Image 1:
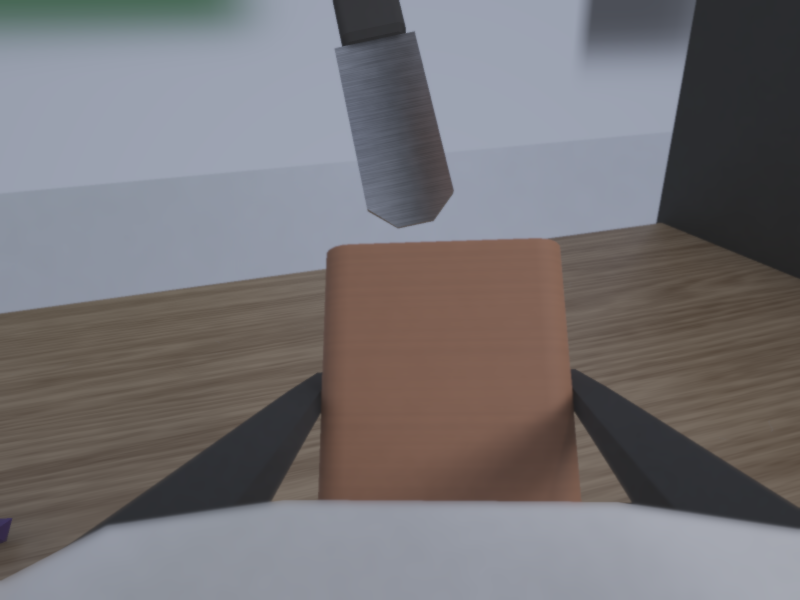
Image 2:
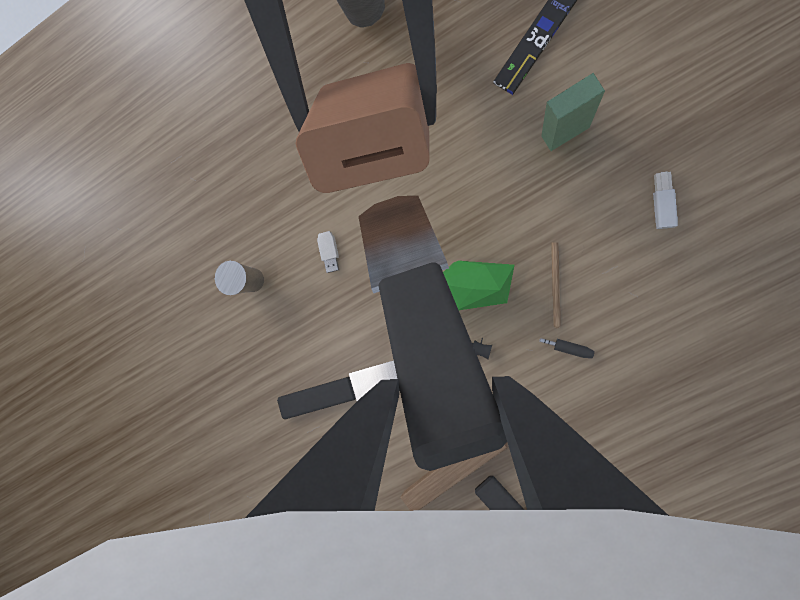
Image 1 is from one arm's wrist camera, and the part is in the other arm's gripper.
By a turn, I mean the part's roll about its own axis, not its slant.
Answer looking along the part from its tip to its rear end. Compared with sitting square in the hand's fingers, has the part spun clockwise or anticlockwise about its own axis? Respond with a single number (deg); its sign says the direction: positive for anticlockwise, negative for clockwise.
-12
